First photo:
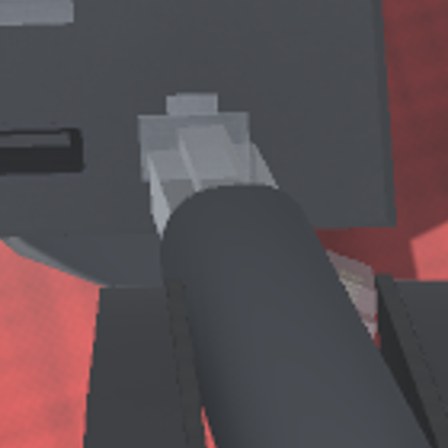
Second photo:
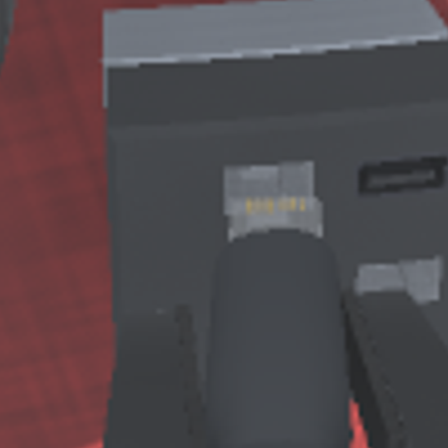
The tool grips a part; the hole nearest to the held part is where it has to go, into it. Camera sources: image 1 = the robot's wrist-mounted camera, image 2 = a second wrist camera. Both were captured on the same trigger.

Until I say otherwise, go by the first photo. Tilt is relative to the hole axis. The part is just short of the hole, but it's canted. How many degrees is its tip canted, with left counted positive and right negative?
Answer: +6°
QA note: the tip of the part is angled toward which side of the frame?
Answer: Left
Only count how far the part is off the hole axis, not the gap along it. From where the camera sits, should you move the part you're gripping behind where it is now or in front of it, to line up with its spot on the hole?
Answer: Behind
